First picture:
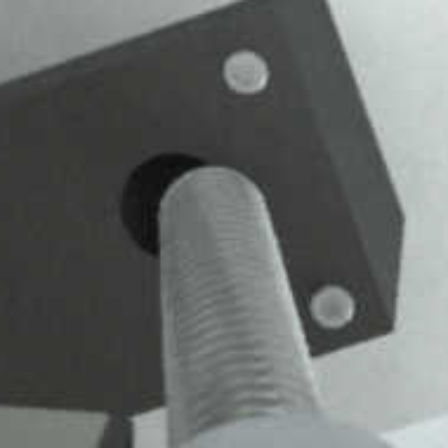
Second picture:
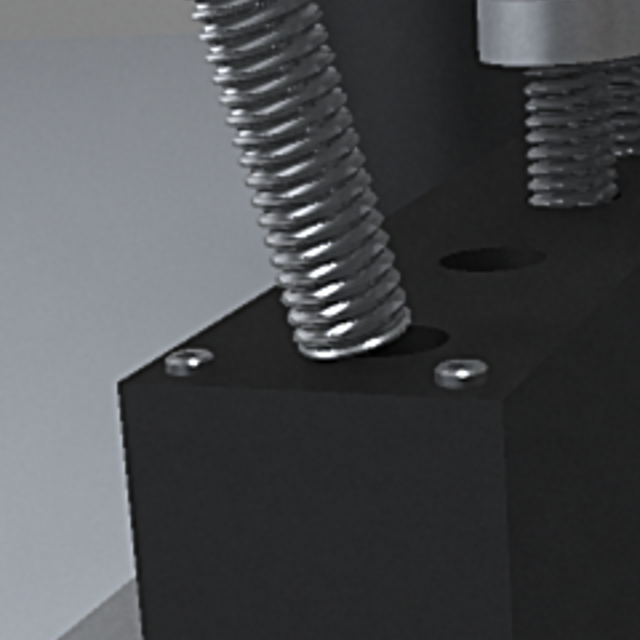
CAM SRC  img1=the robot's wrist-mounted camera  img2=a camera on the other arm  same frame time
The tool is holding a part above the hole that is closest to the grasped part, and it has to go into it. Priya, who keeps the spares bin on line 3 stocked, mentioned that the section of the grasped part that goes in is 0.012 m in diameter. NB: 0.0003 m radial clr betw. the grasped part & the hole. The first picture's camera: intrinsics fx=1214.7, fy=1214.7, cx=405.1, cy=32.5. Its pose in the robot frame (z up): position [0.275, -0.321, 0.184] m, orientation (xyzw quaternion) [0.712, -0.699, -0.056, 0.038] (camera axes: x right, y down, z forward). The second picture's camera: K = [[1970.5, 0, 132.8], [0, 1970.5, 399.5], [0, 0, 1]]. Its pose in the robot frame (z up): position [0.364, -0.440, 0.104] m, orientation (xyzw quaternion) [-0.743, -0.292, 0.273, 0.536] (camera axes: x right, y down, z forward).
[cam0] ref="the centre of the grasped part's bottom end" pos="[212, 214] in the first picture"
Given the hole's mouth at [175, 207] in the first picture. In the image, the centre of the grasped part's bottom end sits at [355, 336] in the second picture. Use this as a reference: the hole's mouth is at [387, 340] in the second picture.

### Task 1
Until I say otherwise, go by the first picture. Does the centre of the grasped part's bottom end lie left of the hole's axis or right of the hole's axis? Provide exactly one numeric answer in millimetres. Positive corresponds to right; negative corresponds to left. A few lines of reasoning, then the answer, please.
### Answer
Leading end at [212, 214], hole at [175, 207]
Gap along the axis ≈ 1.5 mm
Pushed straight in, it lands at [215, 211]
Its miss has a component of 39.2 px right
Scale that way ≈ 8.87 px/mm
Offset = 39.2 / 8.87 = 4.4 mm
=> 4.4
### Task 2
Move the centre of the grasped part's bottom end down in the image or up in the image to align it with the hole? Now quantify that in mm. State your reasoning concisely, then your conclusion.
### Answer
Leading end at [212, 214], hole at [175, 207]
Gap along the axis ≈ 1.5 mm
Pushed straight in, it lands at [215, 211]
Its miss has a component of 3.2 px down in the image
Scale that way ≈ 8.67 px/mm
Offset = 3.2 / 8.67 = 0.4 mm
=> 0.4 mm up
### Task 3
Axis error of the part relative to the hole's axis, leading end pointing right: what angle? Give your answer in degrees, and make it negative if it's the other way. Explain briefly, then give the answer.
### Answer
Leading end at [212, 214]
30 mm back along its center line: [232, 337]
If it were straight, that would be at [148, 312]
The difference has a component of 80.6 px right
At about 11.46 px/mm, that's 80.6 / 11.46 = 7.0 mm
Its tail end leans asin(7.0 / 30) = 13° that way, so its leading end points left
=> -13
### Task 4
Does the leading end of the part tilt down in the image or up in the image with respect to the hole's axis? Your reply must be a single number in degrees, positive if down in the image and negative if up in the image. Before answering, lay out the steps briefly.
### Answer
Leading end at [212, 214]
30 mm back along its center line: [232, 337]
If it were straight, that would be at [148, 312]
The difference has a component of 27.7 px down in the image
At about 11.05 px/mm, that's 27.7 / 11.05 = 2.5 mm
Its tail end leans asin(2.5 / 30) = 5° that way, so its leading end points up in the image
=> -5
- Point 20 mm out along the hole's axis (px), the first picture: [131, 265]
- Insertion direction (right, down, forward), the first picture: [0.03, -0.13, 0.99]
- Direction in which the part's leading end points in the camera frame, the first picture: [-0.21, -0.21, 0.95]
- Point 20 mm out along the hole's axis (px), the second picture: [375, 145]
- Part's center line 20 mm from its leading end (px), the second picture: [298, 151]
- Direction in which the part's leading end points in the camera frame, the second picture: [0.32, 0.88, 0.36]
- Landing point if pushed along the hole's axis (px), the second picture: [356, 350]
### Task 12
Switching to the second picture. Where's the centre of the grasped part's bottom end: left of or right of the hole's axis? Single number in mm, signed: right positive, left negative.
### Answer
-3.1
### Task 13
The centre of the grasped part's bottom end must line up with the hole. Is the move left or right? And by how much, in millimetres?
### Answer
3.1 mm right
